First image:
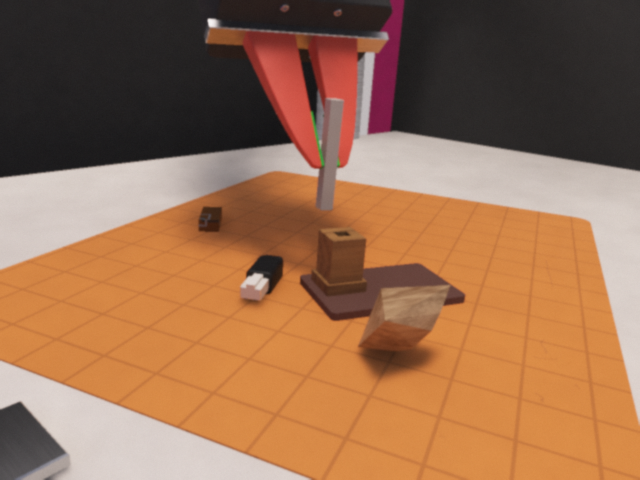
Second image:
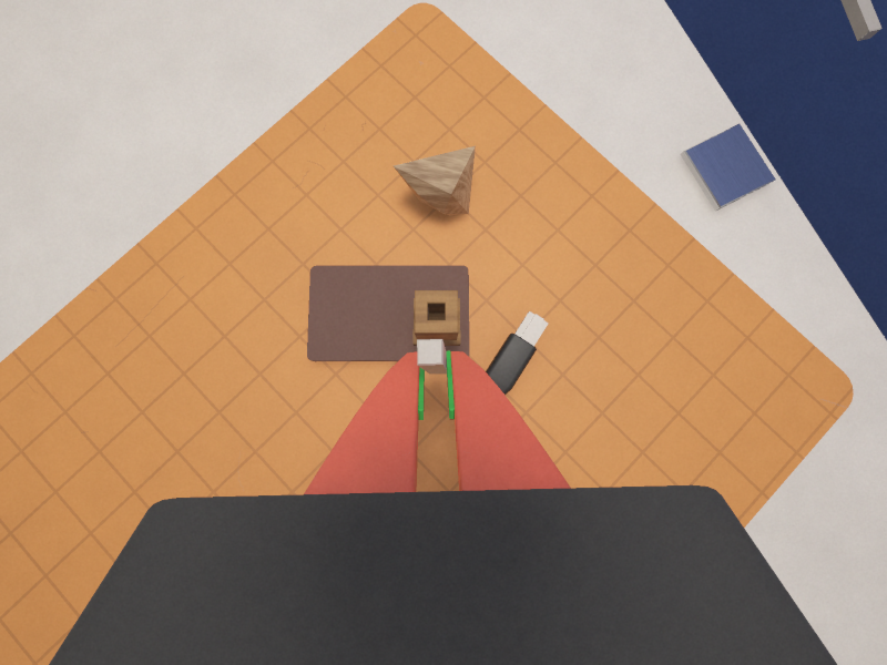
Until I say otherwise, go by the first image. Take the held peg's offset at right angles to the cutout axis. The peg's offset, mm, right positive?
-12 mm

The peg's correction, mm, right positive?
12 mm

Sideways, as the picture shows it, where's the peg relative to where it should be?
Too far left

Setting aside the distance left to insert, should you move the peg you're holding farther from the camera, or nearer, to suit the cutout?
Nearer

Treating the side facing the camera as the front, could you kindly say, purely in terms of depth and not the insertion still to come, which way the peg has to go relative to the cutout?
Toward the front

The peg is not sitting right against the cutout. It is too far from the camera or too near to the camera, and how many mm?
Too far from the camera, by 23 mm.

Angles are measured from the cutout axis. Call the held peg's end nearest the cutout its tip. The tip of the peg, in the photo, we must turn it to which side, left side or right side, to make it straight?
right

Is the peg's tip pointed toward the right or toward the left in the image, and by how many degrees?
Toward the left, 1.6°

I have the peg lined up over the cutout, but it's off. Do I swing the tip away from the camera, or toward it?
Away from the camera.

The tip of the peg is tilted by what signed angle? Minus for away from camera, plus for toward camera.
+1.7°
